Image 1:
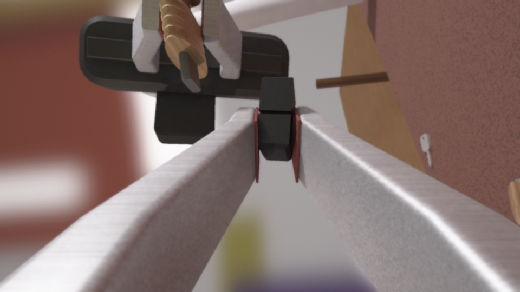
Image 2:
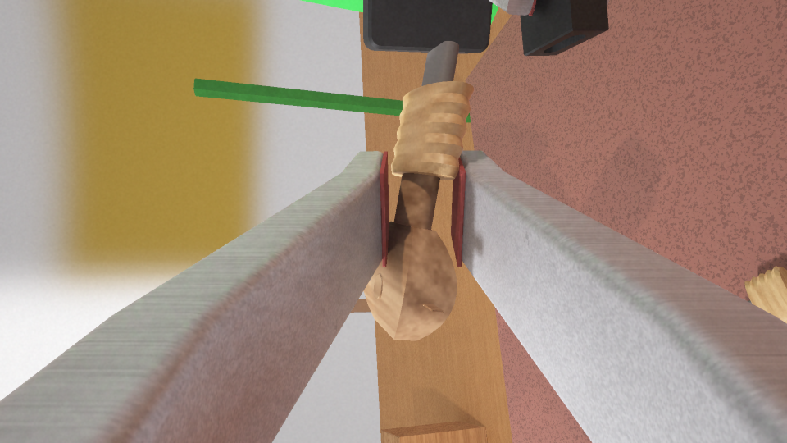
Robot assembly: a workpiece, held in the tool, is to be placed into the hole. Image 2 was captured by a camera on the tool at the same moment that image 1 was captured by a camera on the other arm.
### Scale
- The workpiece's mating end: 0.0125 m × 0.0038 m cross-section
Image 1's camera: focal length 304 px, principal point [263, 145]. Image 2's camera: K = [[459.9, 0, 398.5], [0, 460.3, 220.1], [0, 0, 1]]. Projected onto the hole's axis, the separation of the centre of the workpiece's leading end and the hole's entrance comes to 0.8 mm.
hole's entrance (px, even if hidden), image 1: [280, 89]
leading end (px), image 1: [192, 85]
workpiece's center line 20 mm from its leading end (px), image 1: [185, 39]
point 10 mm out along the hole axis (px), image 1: [282, 64]
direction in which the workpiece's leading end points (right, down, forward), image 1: [0.20, 0.95, -0.25]
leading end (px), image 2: [442, 49]
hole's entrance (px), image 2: [563, 44]
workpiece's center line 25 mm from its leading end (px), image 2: [423, 157]
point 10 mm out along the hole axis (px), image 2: [567, 84]
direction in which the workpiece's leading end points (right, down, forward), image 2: [0.17, -0.98, -0.03]
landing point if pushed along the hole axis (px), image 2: [442, 45]
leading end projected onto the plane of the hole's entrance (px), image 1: [191, 87]

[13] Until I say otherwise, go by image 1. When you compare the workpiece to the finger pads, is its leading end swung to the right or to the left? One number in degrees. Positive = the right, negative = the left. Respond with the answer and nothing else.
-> +10.1

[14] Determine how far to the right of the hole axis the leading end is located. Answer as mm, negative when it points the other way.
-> -31.7

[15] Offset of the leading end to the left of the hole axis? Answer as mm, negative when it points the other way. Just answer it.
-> +31.7

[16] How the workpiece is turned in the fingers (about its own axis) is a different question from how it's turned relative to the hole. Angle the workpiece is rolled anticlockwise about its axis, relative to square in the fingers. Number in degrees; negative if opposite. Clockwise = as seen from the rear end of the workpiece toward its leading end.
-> -20.2

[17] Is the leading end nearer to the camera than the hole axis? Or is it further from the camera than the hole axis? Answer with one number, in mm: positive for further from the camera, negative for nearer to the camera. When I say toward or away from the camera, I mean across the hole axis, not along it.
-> +8.9

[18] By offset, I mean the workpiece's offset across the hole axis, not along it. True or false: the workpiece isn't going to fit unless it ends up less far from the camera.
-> True

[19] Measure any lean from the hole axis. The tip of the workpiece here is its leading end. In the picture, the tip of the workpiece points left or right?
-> right

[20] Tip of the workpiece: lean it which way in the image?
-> Left

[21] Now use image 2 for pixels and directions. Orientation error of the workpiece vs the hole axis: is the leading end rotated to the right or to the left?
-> right

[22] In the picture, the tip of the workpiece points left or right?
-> right

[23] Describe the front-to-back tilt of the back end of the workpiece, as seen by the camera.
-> Leaning toward the camera

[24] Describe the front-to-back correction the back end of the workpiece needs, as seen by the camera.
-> Leaning away from the camera
